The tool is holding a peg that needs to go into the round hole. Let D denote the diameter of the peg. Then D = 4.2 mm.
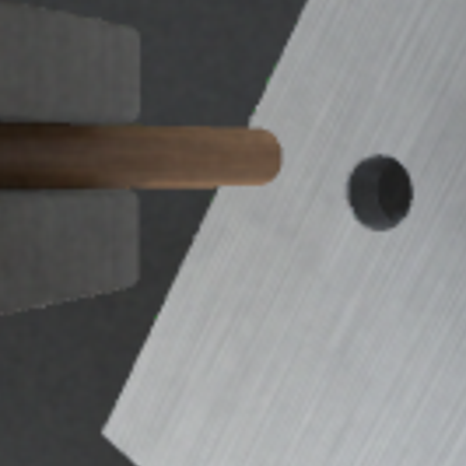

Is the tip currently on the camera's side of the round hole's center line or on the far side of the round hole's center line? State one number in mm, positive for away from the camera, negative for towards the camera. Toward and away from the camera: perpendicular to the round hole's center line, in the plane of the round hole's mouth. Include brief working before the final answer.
Tip at [262, 157], round hole at [378, 192]
Gap along the axis ≈ 16.3 mm
Pushed straight in, it lands at [377, 157]
Its miss has a component of 0.7 px away from the camera
Scale that way ≈ 10.71 px/mm
Offset = 0.7 / 10.71 = 0.1 mm
So: 0.1
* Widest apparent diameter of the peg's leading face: 44 px
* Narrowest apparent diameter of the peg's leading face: 36 px
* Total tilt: 0°
